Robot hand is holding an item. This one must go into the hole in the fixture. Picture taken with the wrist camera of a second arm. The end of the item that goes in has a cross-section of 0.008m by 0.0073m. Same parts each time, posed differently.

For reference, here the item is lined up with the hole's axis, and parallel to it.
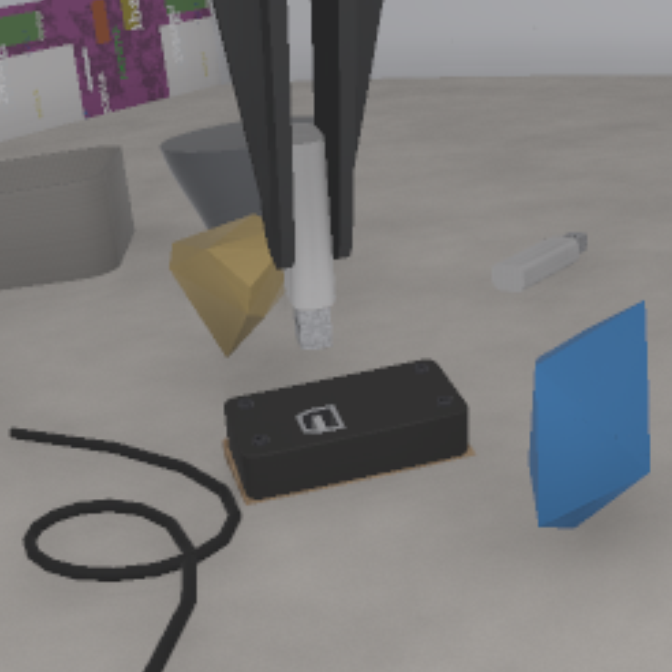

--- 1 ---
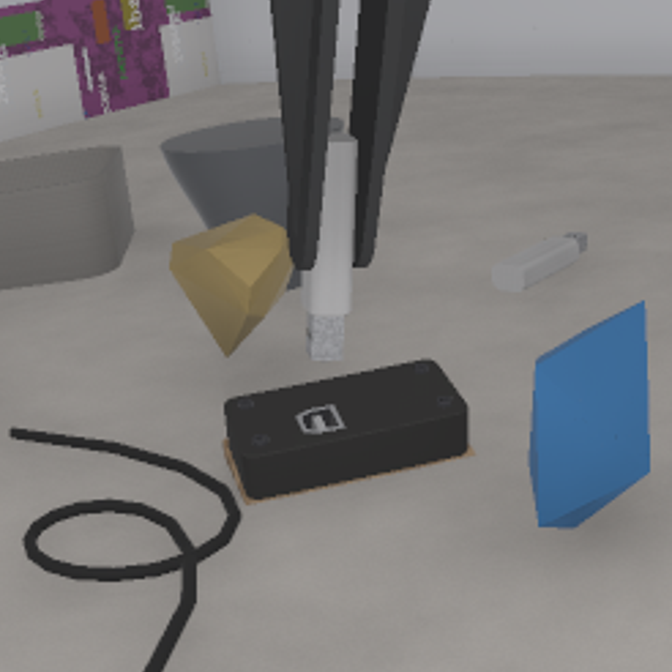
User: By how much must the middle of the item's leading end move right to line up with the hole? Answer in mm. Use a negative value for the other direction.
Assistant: -2.1

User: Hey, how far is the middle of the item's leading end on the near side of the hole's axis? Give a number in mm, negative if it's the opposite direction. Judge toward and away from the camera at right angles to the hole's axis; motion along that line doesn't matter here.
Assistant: 2.4

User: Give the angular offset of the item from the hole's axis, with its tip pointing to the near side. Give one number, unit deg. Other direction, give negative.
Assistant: 10
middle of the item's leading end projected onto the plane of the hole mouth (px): (328, 424)

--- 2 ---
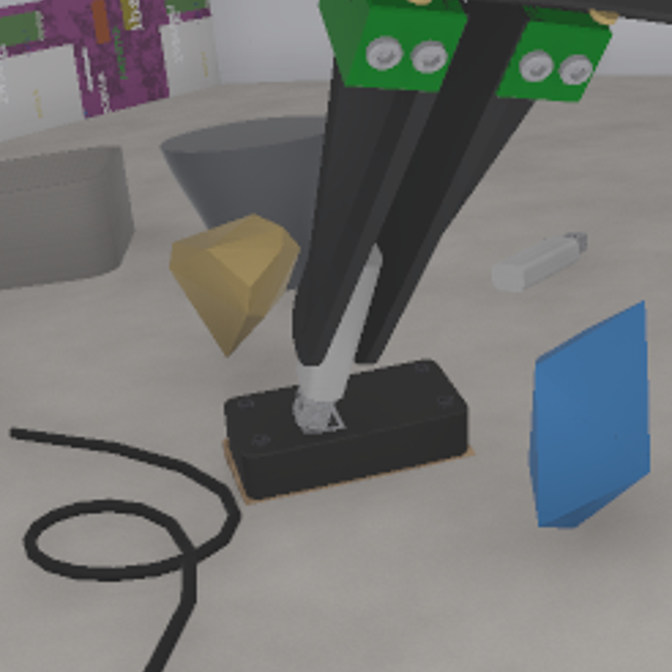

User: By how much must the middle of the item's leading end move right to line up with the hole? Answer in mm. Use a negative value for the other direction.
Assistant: 2.5

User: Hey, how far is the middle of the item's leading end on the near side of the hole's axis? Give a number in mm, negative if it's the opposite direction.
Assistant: 2.1

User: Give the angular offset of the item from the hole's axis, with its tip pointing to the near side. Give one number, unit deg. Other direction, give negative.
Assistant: -11
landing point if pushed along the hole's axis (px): (309, 425)
